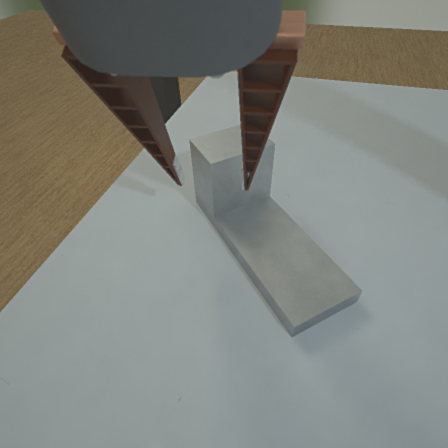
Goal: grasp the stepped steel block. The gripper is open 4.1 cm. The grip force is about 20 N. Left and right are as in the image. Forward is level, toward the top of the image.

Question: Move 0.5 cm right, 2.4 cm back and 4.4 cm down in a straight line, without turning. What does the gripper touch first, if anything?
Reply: The stepped steel block
